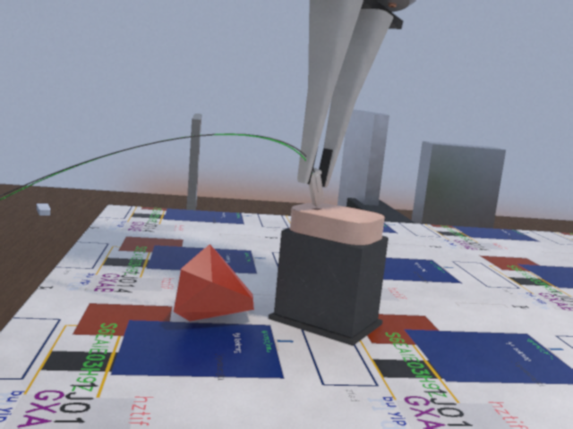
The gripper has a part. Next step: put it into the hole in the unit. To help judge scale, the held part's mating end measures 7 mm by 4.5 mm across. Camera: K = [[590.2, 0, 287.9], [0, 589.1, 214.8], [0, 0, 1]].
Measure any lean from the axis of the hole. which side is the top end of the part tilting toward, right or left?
left
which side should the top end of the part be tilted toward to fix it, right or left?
right
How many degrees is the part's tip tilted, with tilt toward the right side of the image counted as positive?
12°
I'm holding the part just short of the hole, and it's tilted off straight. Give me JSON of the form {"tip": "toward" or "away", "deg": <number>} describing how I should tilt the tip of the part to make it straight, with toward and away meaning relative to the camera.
{"tip": "toward", "deg": 34}
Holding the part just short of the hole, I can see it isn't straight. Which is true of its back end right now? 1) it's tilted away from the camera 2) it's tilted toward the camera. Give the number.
2
